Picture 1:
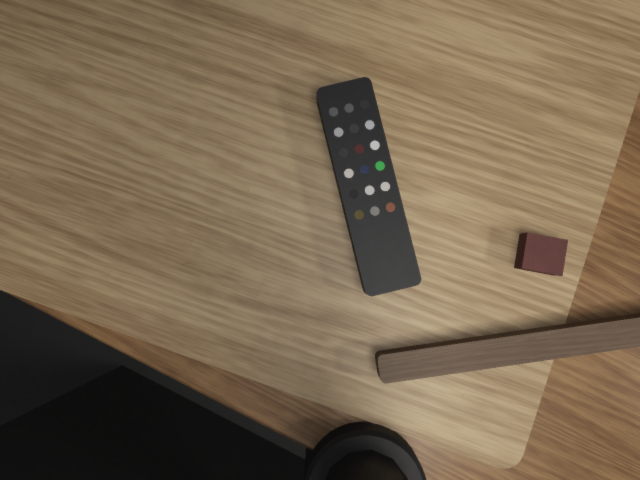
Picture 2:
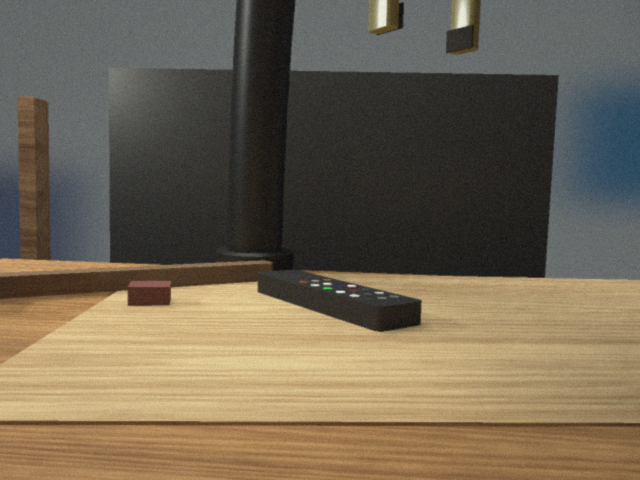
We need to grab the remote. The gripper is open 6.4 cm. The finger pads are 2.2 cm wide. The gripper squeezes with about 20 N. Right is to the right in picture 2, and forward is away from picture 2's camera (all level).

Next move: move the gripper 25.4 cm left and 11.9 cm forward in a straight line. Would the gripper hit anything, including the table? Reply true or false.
false
